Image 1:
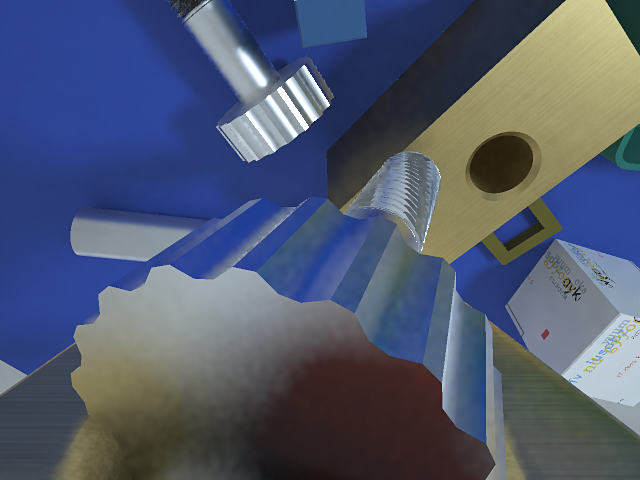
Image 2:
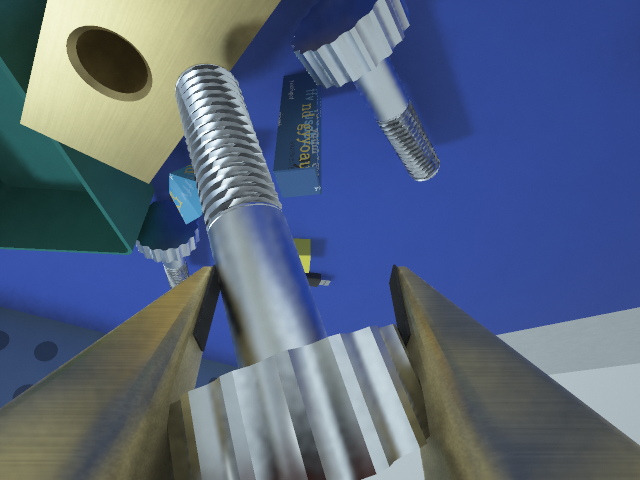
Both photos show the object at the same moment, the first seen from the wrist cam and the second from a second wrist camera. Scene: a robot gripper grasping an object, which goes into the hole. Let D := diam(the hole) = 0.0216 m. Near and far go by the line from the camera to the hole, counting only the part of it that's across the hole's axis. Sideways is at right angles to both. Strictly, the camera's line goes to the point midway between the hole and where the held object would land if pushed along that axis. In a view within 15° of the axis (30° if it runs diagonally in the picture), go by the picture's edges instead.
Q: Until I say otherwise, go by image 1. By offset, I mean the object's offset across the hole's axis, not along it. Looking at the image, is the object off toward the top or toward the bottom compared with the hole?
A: It's off toward the top of the image.
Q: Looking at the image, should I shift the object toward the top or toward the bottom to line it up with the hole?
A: Shift it toward the bottom of the image.
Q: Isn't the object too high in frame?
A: Yes
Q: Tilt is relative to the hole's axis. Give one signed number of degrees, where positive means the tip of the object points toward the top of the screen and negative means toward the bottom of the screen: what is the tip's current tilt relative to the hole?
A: -7
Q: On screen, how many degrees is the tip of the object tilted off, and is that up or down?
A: 7°, down
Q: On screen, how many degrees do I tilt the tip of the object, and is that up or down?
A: 7°, up
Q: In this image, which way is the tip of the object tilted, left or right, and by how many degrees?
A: Right, 19 degrees
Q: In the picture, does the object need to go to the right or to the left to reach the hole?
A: It needs to go to the right.
